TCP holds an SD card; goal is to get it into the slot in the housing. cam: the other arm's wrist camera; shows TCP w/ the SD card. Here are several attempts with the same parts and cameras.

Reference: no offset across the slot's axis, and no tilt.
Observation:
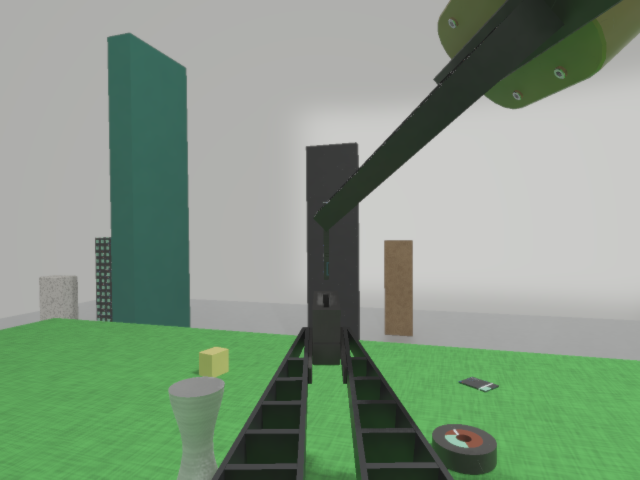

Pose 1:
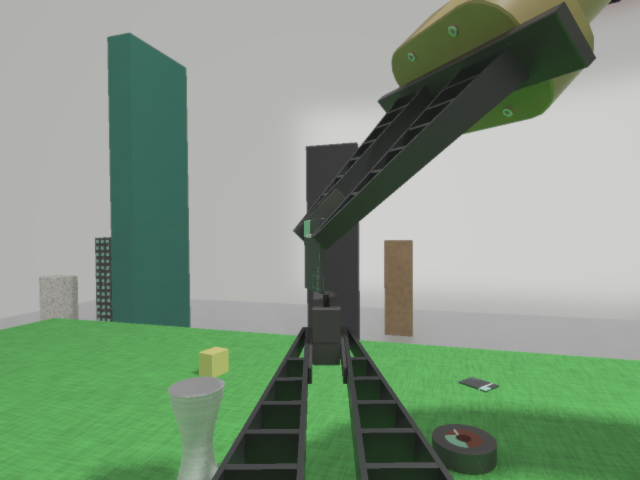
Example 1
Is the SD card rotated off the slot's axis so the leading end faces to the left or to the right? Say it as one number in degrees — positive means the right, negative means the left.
0.3

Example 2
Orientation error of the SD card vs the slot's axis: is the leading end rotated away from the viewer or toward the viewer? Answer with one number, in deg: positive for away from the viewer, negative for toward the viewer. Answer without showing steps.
-6.1

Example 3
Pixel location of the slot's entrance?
[326, 299]

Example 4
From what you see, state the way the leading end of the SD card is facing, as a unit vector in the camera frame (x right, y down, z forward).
[0.01, 1.00, 0.00]

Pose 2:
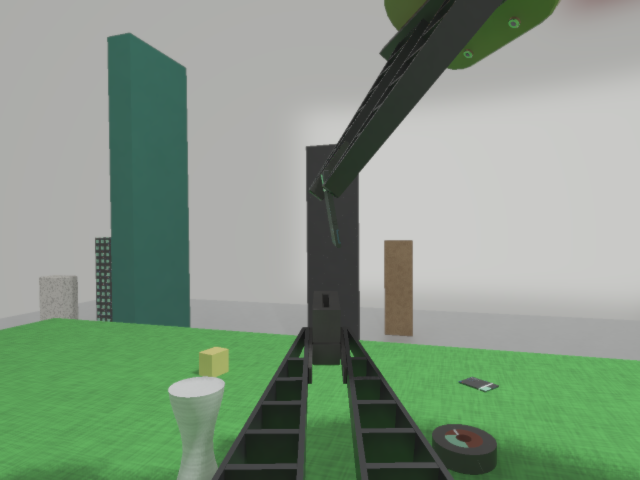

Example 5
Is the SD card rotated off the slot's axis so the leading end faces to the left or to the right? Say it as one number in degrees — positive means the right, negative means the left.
9.6

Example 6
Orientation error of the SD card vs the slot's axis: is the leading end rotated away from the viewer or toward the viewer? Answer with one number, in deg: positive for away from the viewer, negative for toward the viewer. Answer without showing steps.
-0.2

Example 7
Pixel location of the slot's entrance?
[326, 299]

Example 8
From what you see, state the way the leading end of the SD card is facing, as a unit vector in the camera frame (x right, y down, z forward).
[0.17, 0.98, 0.09]

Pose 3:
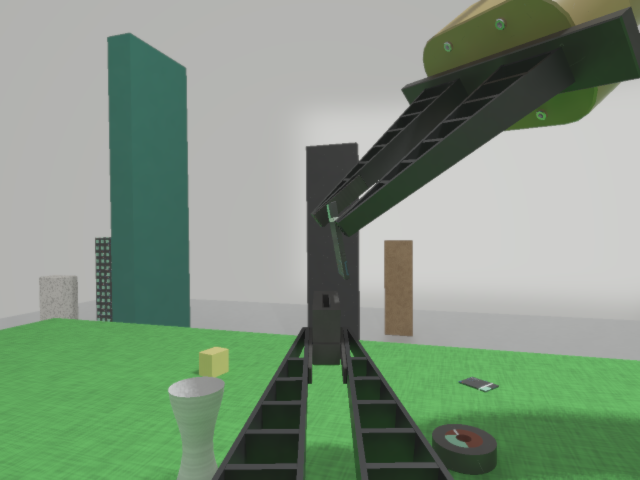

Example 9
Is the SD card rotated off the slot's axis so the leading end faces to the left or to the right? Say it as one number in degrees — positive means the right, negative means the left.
10.3

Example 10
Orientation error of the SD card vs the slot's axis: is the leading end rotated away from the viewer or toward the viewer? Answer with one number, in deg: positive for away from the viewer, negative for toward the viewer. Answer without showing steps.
-3.0

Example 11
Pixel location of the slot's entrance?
[326, 299]

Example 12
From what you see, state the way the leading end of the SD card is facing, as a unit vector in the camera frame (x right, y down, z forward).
[0.18, 0.98, 0.04]

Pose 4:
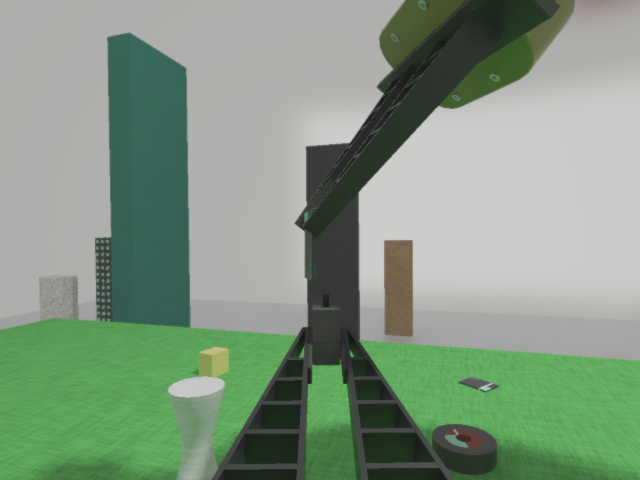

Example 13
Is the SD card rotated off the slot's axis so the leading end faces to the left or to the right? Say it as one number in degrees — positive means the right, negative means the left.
-0.5

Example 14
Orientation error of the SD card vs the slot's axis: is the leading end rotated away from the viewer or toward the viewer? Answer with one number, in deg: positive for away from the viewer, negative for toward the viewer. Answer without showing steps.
-8.3

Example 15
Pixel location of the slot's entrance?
[326, 299]

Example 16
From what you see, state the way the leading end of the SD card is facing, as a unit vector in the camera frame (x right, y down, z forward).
[-0.01, 1.00, -0.04]

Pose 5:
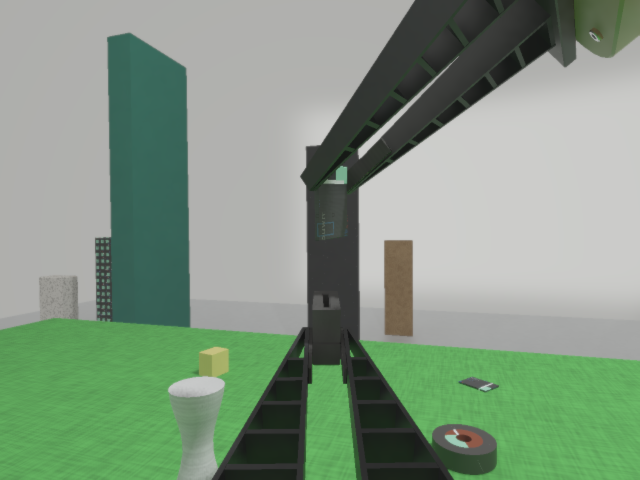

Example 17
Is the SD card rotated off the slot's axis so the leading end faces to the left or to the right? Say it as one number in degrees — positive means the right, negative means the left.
0.4

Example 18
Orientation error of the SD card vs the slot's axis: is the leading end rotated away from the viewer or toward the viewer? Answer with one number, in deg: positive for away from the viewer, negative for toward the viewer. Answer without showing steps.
0.0

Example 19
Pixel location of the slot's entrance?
[326, 299]

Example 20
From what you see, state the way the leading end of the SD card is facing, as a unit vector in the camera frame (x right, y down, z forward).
[0.01, 0.99, 0.10]

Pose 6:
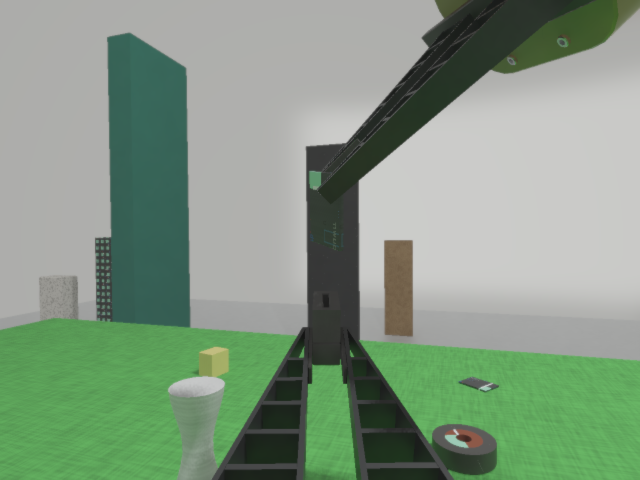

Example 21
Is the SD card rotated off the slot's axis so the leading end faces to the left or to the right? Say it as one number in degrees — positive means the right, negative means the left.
0.2

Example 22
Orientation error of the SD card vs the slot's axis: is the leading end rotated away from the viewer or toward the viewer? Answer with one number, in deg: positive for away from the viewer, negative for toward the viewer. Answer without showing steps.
6.8

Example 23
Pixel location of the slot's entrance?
[326, 299]

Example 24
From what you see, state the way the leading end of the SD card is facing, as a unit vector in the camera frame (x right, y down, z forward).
[0.01, 0.98, 0.22]

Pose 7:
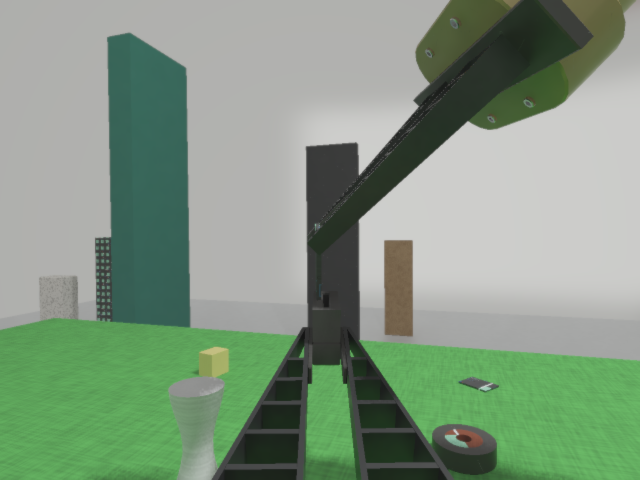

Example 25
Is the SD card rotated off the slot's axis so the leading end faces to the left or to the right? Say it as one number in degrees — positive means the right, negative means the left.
-0.1

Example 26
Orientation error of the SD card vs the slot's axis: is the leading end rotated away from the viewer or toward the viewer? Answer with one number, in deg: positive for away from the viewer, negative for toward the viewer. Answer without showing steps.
2.1

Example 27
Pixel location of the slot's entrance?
[326, 299]

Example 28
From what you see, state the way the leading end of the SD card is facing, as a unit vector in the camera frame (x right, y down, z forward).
[0.00, 0.99, 0.14]
